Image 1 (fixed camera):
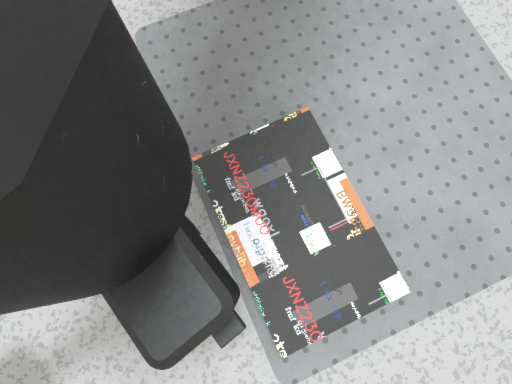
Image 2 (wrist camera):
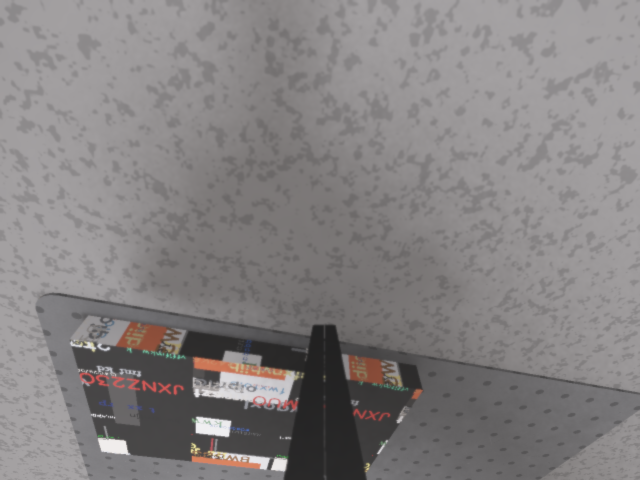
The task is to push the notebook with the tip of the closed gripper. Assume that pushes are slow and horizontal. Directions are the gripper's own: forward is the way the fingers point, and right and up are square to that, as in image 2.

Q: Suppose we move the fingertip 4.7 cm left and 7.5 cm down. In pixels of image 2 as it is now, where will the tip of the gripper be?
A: (236, 426)

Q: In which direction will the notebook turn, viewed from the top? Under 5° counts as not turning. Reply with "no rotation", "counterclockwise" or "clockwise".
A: no rotation

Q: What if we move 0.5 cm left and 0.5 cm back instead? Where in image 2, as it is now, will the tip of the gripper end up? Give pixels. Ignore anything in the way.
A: (311, 341)
